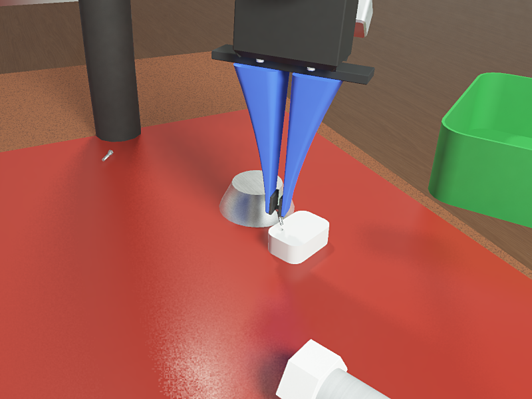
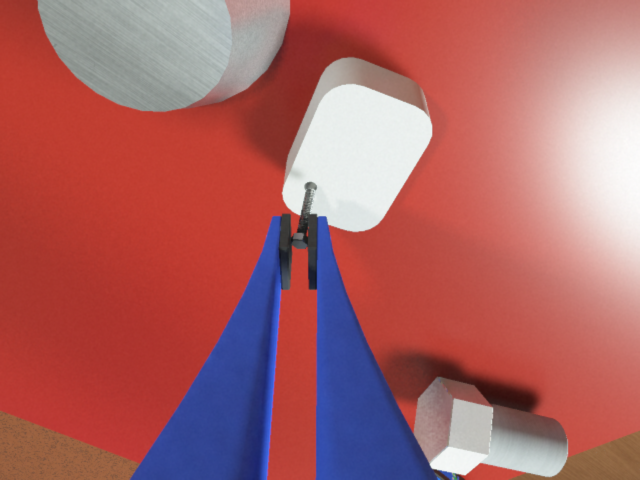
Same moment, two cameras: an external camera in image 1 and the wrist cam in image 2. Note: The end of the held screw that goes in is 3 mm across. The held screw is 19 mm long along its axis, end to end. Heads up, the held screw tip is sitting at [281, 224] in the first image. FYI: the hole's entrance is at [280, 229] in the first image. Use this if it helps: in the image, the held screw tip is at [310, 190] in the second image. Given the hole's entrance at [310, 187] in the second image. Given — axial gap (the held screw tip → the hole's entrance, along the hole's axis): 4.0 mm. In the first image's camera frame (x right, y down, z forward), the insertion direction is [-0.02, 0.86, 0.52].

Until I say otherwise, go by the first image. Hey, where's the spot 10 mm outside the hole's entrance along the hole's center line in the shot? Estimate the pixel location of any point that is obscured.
[281, 218]

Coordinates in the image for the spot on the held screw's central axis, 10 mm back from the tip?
[279, 215]

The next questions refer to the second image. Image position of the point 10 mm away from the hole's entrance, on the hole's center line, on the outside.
[309, 207]

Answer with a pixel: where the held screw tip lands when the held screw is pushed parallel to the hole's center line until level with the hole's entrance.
[311, 182]

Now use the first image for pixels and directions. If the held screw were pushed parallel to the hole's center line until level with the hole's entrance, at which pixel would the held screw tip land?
[281, 228]

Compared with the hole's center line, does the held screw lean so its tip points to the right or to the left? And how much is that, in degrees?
11° right

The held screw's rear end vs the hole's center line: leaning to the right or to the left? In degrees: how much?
11° left

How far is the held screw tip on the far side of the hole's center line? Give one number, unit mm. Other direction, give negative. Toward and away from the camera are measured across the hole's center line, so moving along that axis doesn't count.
1.4

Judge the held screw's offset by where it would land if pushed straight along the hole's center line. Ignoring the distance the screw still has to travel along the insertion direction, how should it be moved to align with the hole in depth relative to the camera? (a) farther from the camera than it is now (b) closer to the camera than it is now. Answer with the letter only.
b

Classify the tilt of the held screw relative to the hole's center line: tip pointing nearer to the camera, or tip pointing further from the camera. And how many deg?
13° further

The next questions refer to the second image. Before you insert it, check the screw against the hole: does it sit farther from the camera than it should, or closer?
Closer

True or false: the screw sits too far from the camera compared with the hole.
False
